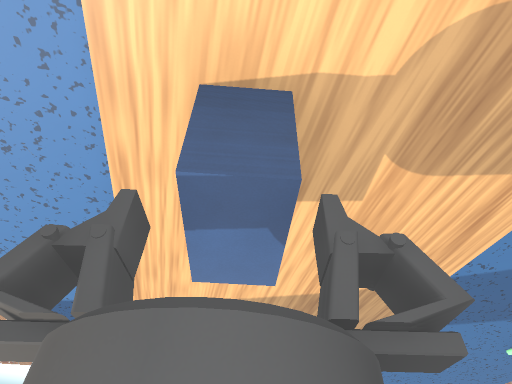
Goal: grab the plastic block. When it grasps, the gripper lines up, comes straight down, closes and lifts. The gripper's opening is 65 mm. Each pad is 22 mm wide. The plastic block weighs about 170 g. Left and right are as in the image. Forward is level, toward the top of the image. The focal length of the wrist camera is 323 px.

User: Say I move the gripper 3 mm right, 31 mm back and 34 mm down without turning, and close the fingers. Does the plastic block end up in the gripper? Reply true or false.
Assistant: true
